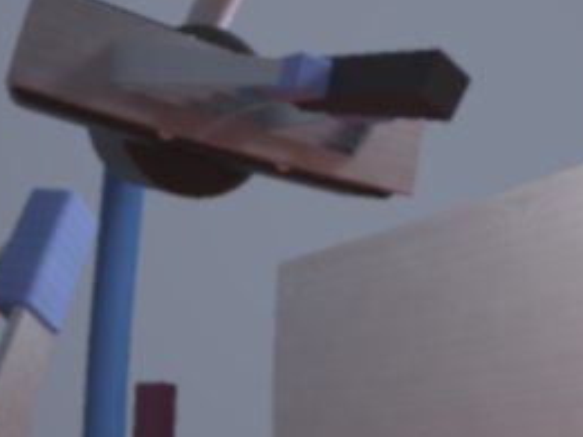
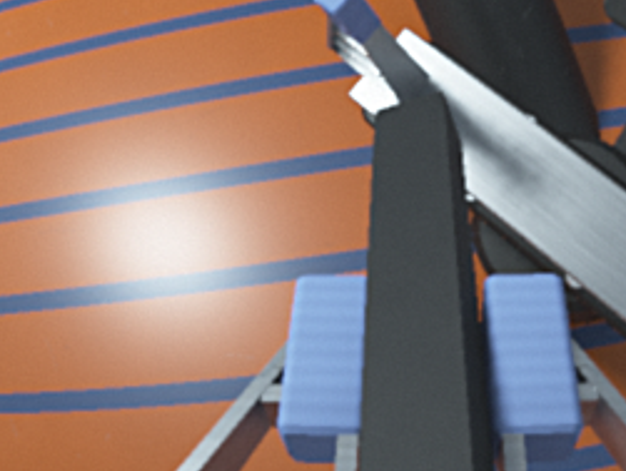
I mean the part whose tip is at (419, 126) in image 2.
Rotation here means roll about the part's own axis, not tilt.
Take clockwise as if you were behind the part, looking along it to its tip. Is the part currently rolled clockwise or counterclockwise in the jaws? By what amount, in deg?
17° counterclockwise
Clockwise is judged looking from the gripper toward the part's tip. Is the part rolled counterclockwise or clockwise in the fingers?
Counterclockwise
